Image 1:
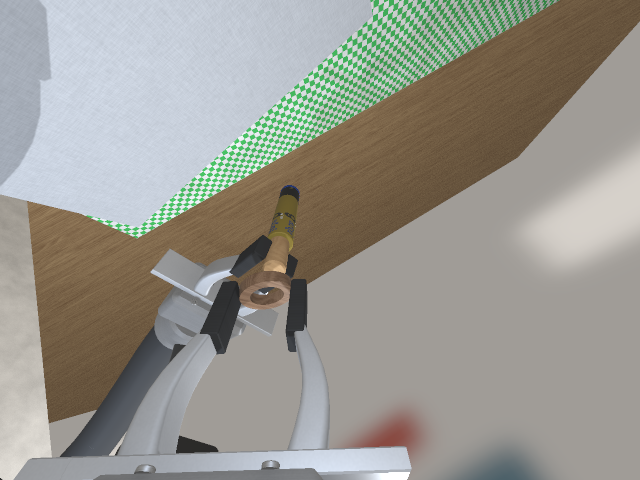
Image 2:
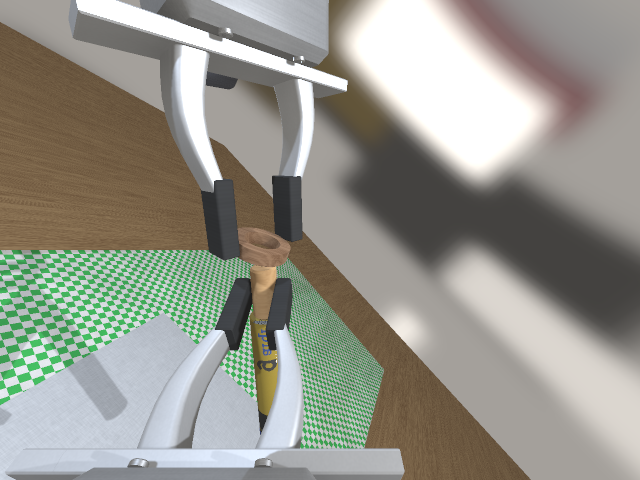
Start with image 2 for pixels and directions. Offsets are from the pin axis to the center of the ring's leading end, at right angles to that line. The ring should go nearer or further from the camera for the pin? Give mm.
Further, 4 mm.
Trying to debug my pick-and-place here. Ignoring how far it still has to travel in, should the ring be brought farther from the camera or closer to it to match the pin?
Farther
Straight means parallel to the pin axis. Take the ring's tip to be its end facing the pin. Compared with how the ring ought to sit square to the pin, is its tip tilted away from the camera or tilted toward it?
Away from the camera
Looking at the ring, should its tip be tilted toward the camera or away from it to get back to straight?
toward
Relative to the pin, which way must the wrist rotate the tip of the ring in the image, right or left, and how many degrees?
Right, 18.4 degrees
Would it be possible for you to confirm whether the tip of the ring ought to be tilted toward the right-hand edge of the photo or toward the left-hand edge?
It ought to be tilted toward the right-hand edge.
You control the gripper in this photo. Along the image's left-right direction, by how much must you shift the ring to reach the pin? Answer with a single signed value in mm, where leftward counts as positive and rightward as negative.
-2 mm
